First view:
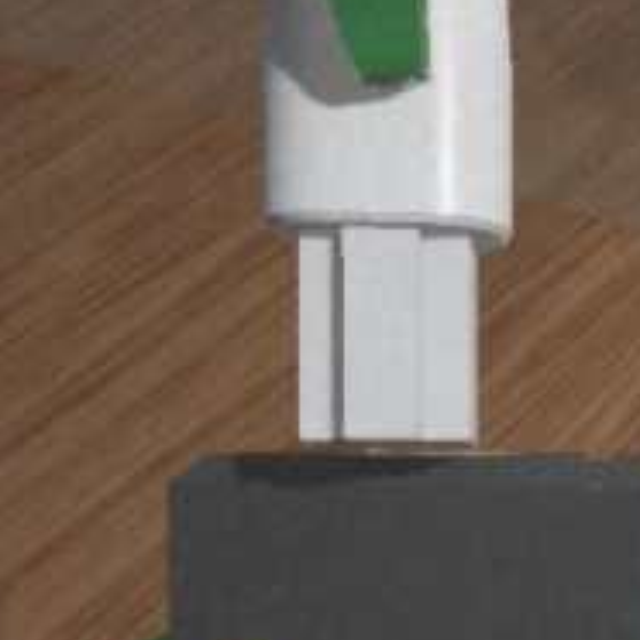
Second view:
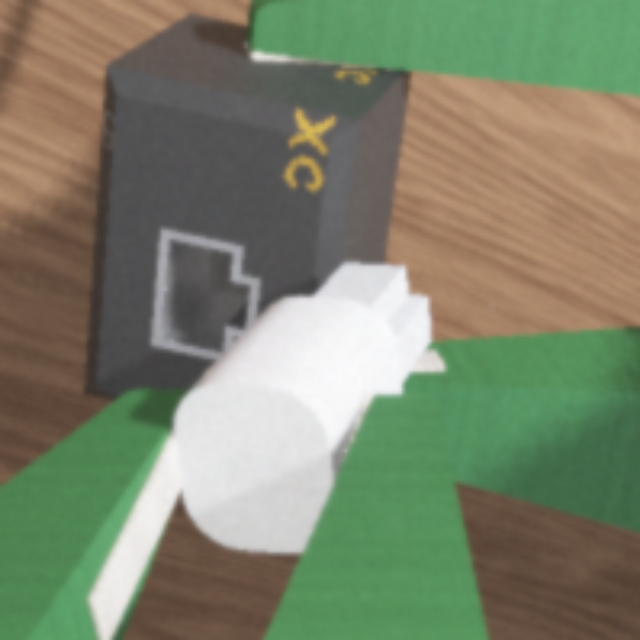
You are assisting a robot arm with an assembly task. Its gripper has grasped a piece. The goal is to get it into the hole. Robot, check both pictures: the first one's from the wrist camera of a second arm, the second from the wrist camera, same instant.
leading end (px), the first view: (391, 444)
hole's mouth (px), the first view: (433, 453)
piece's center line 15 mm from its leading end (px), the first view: (390, 238)
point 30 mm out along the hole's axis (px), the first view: (432, 94)
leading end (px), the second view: (379, 314)
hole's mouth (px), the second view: (196, 296)
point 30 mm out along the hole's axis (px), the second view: (79, 422)
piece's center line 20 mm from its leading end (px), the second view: (313, 397)
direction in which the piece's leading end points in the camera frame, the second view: [0.14, -0.38, 0.91]
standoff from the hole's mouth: 1.1 mm
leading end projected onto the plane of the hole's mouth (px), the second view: (382, 310)
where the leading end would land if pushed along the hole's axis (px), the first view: (391, 458)

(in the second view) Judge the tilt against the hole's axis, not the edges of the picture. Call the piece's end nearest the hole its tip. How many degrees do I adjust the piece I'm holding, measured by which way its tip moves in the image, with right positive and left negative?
-4.0°

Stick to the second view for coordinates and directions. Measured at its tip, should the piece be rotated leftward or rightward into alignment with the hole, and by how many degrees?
Leftward, 4.0°

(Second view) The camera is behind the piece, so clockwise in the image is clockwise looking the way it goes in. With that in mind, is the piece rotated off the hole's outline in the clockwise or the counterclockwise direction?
It's rotated off in the counterclockwise direction.

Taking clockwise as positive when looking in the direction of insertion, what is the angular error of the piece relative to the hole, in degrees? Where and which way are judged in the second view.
-11.7°

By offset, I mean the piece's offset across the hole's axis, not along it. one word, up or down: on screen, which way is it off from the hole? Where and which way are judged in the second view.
down

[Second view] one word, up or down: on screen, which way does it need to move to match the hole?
up

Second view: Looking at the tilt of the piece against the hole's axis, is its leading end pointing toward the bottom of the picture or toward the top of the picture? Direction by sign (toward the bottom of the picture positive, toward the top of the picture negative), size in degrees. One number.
-0.4

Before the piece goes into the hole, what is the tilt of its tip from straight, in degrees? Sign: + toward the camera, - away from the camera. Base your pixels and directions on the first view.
+4.1°

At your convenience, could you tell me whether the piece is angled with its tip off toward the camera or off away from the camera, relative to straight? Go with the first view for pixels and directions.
Toward
